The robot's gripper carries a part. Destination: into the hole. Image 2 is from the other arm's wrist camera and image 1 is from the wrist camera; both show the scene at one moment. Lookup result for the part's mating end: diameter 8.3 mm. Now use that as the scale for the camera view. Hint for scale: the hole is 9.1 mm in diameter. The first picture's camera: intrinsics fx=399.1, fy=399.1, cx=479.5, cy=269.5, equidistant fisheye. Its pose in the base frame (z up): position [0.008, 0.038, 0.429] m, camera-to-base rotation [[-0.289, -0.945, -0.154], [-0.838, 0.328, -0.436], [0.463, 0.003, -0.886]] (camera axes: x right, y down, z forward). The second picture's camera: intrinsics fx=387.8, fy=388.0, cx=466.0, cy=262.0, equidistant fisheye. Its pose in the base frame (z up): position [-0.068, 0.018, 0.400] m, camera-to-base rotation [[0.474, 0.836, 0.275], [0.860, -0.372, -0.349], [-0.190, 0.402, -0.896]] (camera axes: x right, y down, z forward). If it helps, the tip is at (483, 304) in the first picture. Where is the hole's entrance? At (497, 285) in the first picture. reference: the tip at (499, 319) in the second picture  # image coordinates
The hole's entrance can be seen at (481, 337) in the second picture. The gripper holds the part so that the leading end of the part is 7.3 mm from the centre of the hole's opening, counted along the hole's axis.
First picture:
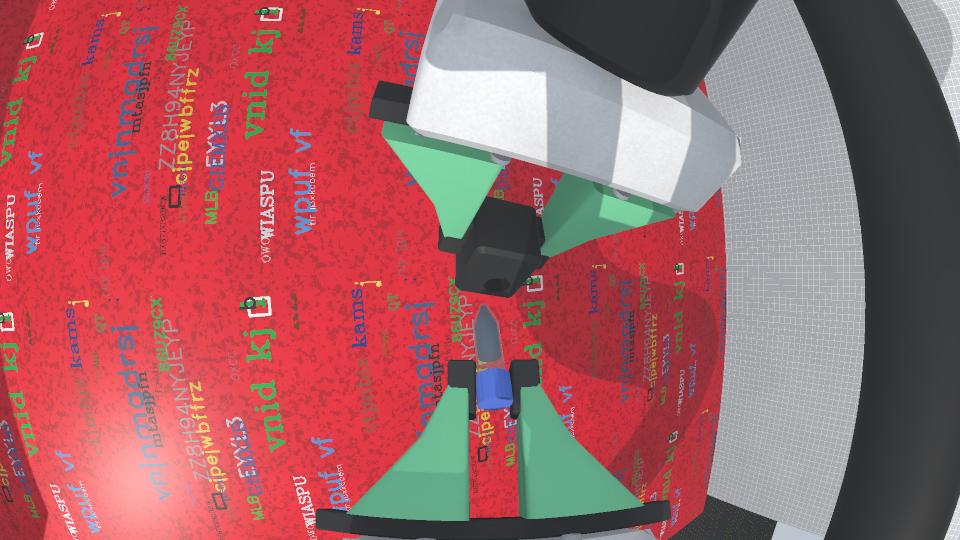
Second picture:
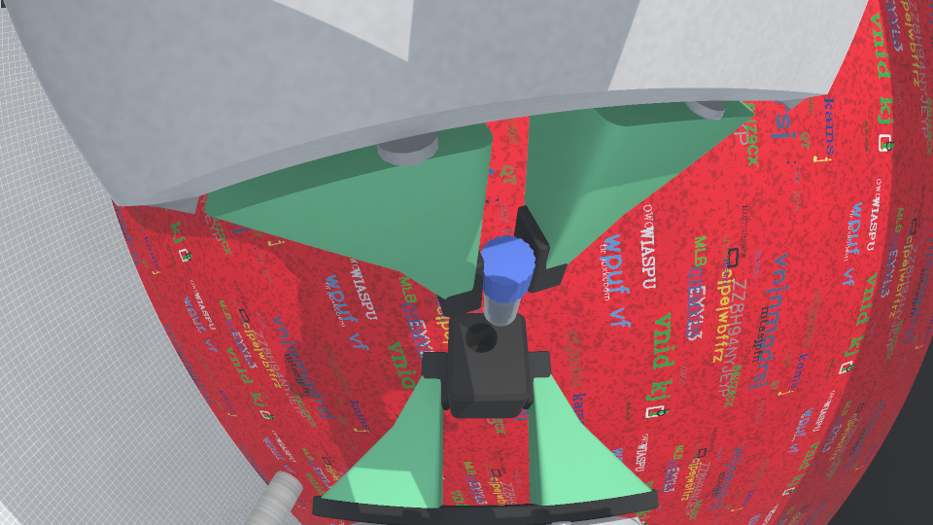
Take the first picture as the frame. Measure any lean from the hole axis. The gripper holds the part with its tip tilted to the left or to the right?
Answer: The tip is tilted to the left.
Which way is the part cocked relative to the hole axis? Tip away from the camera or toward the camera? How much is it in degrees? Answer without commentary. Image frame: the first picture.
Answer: Away, 8 deg
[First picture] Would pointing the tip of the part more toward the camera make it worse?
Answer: No
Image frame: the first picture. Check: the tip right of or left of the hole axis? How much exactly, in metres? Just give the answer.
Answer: Left, 0.005 m
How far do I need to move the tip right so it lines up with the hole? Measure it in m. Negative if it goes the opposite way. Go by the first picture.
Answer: +0.005
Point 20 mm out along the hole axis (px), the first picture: (499, 340)
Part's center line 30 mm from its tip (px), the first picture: (493, 388)
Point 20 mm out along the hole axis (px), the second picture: (484, 301)
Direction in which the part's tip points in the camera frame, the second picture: [0.03, 0.45, 0.89]
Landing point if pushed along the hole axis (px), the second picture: (497, 331)
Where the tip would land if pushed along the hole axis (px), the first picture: (482, 285)
